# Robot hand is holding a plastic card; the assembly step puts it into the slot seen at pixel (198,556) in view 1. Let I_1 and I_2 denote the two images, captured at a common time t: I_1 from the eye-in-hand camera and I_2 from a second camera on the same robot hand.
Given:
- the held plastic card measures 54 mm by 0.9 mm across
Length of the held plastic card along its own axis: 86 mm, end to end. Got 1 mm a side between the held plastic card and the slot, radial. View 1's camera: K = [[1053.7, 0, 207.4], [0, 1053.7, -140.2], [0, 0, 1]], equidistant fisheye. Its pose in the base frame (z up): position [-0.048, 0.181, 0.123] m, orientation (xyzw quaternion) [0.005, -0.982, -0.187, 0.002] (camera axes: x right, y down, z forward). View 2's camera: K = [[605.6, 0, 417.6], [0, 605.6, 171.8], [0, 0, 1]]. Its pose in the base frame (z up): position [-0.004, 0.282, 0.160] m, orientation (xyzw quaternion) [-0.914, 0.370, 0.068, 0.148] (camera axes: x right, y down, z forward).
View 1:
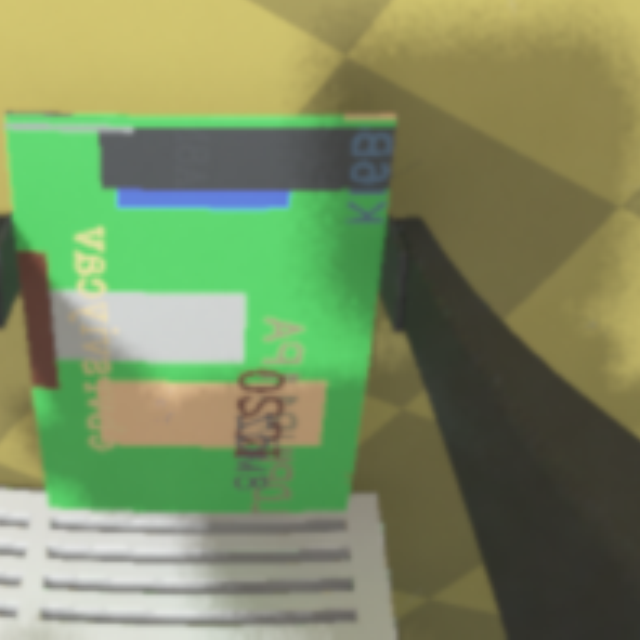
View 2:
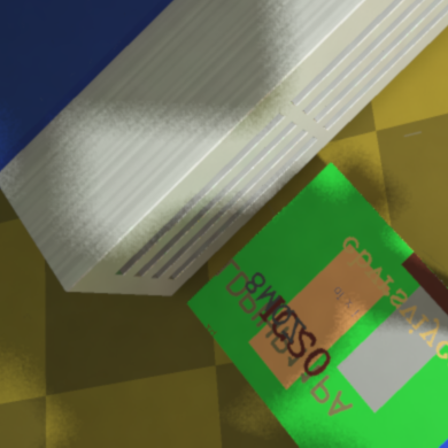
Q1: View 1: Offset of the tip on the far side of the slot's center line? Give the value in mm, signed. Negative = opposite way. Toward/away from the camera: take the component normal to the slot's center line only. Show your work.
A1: View 1: tip at (197, 512), slot at (198, 556)
View 2: tip at (258, 232), slot at (229, 204)
Let g be the gap along the axis, d the offset away from view 1's camera, and s the offset to the right in view 1
s ≈ -0.2 mm
In view 1 it looks 8.5 mm out along the axis: 0.51 g + 0.86 d = 8.5
In view 2 it looks 10.4 mm out along the axis: 0.88 g + 0.45 d + 0.14 s = 10.4
Solving: g = 9.8 mm, d = 4.1 mm
Answer: 4.1
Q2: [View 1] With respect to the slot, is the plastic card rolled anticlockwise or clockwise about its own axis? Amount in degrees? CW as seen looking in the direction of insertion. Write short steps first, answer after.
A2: Across its tip, its midline runs from (56, 507) to (339, 509)
Matched to the slot, that would run from (56, 507) to (339, 509)
So it's rolled about 0°
Answer: 0°
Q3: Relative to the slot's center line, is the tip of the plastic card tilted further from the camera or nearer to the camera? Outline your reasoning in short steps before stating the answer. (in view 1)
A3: Tip at (197, 512)
50 mm back along its center line: (199, 315)
If it were straight, that would be at (198, 335)
The difference has a component of 21.5 px further from the camera
At about 4.68 px/mm, that's 21.5 / 4.68 = 4.6 mm
Its tail end leans asin(4.6 / 50) = 5° that way, so its tip points nearer to the camera
Answer: nearer
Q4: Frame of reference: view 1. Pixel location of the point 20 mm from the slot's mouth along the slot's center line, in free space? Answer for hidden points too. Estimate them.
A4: (198, 500)
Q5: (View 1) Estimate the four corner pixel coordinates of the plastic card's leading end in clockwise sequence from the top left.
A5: (56, 506), (339, 508), (339, 511), (56, 509)
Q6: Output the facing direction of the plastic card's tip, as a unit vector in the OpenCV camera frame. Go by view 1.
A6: [-0.01, 0.96, 0.28]
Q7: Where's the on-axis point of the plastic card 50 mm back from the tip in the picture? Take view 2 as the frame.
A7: (382, 378)
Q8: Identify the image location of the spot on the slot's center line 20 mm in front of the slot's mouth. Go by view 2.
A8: (273, 259)
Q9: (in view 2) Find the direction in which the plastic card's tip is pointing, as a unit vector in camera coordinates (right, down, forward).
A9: [-0.68, -0.70, 0.23]
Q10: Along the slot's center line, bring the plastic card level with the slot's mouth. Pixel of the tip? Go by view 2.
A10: (238, 207)
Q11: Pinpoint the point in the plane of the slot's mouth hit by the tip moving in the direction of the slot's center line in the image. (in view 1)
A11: (197, 539)
